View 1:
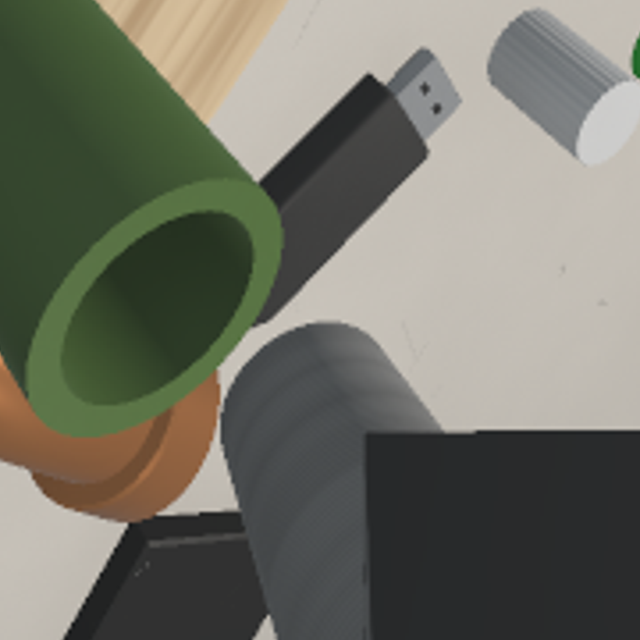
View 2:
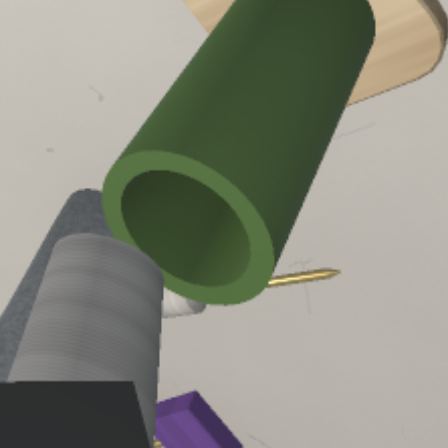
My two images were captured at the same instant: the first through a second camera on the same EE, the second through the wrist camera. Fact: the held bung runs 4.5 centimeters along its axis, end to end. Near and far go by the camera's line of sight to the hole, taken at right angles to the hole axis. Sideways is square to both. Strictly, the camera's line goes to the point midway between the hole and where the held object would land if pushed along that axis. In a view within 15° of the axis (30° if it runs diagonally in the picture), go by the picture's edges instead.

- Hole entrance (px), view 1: [161, 308]
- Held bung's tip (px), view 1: [307, 406]
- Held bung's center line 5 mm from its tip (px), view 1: [330, 453]
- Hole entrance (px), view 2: [183, 228]
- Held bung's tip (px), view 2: [107, 267]
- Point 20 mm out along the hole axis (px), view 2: [118, 340]
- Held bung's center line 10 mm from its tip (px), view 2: [91, 348]
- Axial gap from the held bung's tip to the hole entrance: 12.6 mm
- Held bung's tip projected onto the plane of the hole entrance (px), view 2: [148, 203]
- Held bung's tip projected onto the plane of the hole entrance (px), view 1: [214, 289]
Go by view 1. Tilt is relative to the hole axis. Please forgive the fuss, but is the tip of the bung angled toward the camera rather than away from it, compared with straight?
No
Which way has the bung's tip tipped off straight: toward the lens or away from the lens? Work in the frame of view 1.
Away from the lens, by 19°.
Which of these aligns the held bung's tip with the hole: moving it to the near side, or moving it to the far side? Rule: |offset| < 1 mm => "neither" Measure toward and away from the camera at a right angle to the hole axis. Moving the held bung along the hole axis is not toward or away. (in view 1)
Near side
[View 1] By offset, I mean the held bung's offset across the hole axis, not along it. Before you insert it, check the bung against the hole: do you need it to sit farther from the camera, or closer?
Closer
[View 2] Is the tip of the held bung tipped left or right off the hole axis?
Left
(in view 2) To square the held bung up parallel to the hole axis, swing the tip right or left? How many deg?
Right, 18 deg
